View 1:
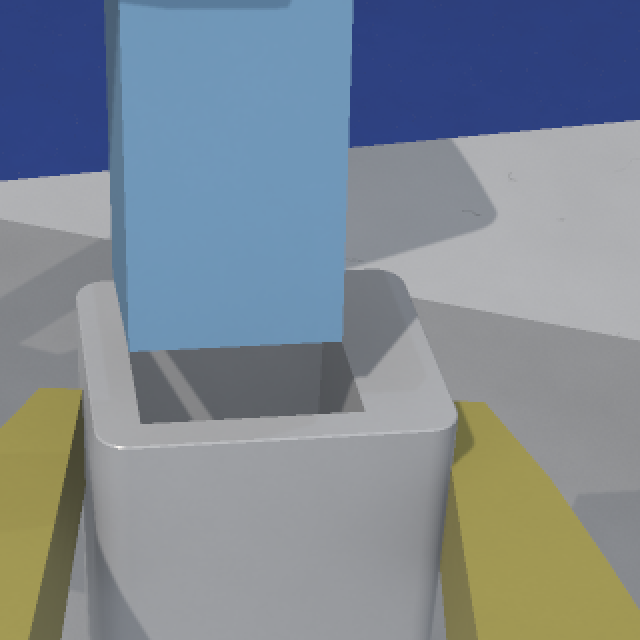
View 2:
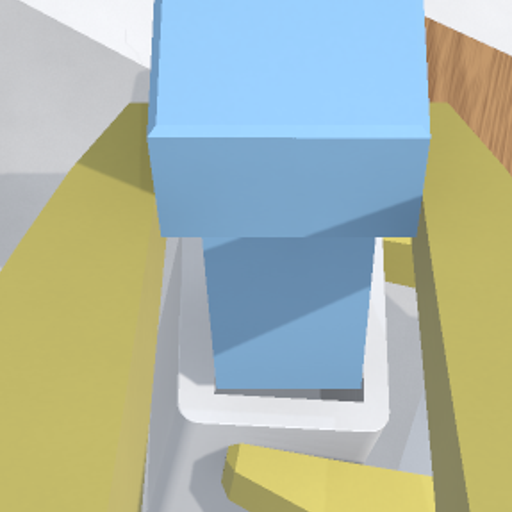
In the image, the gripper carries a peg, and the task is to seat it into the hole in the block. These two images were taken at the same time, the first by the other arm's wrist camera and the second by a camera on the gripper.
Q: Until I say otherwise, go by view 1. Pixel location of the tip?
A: [222, 306]
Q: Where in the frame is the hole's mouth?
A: [238, 356]
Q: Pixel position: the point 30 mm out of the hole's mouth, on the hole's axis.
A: [246, 96]
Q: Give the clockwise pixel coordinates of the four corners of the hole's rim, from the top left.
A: [120, 305], [325, 295], [365, 411], [140, 424]
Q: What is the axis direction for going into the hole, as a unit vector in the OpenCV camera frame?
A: [-0.04, 0.80, 0.61]
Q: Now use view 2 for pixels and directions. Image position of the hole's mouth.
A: [289, 329]
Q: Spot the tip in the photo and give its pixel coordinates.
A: [288, 323]
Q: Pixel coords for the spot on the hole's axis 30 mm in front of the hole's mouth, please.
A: [323, 239]
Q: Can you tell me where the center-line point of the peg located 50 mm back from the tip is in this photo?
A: [288, 154]
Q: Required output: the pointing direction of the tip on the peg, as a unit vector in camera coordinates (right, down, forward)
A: [-0.01, 0.50, 0.87]
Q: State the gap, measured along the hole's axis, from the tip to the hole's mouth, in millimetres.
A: 5.7 mm
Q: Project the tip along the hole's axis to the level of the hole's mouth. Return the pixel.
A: [282, 338]
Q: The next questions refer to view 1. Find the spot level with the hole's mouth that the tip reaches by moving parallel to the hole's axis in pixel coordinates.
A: [221, 352]
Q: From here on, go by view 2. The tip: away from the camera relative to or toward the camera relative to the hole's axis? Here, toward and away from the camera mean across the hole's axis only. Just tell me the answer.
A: toward
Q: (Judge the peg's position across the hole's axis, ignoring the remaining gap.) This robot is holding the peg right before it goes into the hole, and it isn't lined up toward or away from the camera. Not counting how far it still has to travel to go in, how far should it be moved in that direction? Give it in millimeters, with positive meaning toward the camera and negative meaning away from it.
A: -1.9 mm
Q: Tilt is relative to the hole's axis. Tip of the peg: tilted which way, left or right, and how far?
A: 9° to the right
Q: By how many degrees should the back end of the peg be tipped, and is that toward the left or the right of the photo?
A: 9°, toward the right.
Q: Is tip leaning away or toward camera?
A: away
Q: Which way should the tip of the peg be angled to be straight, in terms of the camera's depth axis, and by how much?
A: Toward the camera, 3°
